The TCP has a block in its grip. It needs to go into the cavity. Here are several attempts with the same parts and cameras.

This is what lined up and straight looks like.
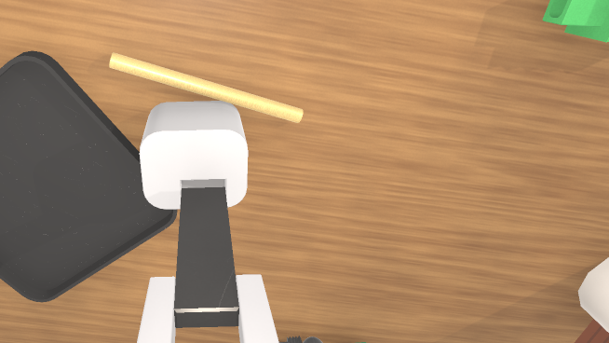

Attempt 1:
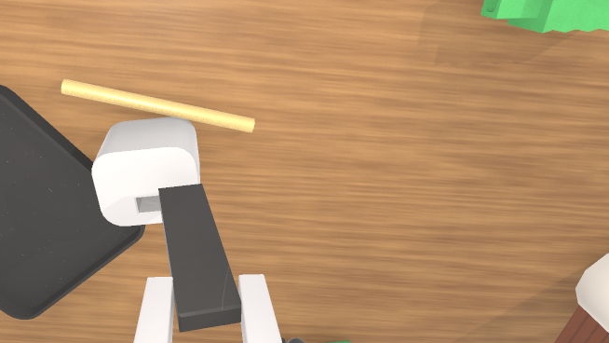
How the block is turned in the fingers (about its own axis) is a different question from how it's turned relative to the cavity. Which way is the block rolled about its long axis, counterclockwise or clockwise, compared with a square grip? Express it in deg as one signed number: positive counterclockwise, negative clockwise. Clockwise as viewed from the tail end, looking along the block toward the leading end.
0
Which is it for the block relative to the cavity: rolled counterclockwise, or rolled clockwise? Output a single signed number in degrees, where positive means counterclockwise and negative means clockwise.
-5
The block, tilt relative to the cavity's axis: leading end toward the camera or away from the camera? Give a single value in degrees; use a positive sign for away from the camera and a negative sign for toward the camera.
0
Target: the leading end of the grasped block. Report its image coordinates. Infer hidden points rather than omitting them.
(180, 192)
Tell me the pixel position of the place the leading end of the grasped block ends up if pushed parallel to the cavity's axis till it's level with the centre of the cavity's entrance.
(181, 183)

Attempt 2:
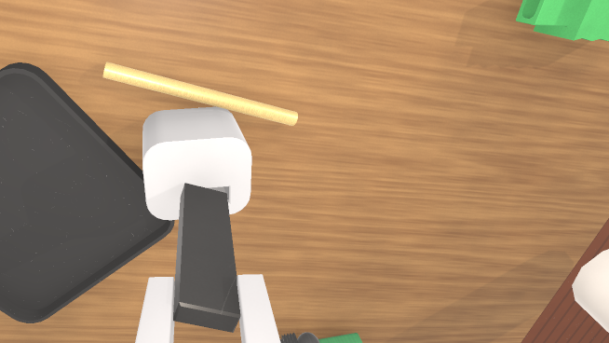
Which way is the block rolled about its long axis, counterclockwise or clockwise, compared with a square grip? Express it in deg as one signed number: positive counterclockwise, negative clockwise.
-18
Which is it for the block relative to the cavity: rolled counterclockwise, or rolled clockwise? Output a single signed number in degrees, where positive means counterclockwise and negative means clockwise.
-18
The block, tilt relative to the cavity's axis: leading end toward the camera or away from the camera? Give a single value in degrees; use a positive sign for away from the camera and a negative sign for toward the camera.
2
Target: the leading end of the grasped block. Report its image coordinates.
(203, 194)
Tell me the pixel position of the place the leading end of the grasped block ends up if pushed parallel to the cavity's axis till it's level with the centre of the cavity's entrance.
(203, 192)

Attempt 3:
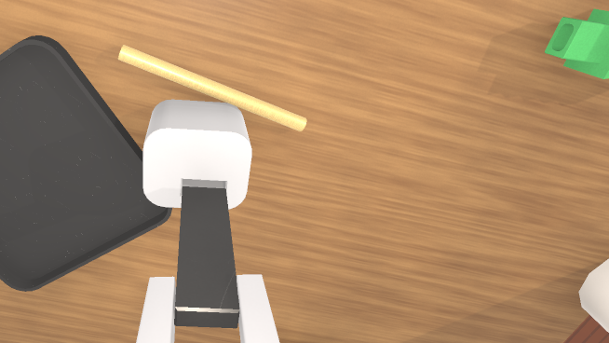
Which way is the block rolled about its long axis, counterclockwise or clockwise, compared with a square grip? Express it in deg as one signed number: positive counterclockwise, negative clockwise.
-5
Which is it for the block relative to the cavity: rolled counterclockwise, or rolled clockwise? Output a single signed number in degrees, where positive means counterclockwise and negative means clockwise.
0
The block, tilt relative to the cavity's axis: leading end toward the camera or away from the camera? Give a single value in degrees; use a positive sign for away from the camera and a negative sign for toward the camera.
0
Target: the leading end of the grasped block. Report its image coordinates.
(203, 194)
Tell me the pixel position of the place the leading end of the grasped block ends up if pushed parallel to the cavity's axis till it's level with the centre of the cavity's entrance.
(203, 189)
